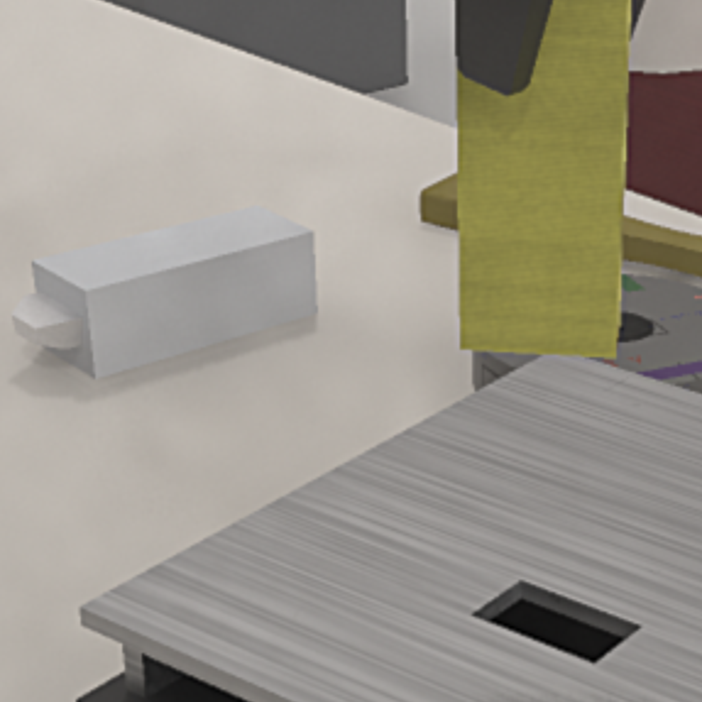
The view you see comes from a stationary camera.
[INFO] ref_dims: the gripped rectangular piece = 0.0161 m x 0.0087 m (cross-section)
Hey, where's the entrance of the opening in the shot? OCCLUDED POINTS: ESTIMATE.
(556, 620)
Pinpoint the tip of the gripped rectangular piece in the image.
(541, 335)
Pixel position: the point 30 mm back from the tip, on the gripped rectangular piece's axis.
(544, 56)
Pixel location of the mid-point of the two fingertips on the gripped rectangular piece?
(542, 69)
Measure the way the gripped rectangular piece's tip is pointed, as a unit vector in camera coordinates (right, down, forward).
[-0.07, 0.86, 0.50]
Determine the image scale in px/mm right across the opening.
9.0
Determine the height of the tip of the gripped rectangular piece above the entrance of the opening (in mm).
32.8 mm
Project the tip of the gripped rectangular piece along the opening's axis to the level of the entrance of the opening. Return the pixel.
(538, 601)
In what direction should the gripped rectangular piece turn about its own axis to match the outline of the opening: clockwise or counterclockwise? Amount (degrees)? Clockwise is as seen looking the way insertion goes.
Clockwise, 31.3°
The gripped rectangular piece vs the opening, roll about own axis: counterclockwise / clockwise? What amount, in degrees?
Counterclockwise, 31.3°
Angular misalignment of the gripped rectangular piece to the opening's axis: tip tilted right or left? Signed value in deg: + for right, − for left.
0.0
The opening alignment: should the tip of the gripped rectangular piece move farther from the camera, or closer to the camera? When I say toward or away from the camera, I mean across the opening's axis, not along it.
Closer
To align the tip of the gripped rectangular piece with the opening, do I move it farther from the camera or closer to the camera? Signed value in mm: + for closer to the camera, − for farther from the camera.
4.1
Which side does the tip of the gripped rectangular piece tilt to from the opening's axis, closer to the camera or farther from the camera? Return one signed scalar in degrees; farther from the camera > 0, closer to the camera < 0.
2.1
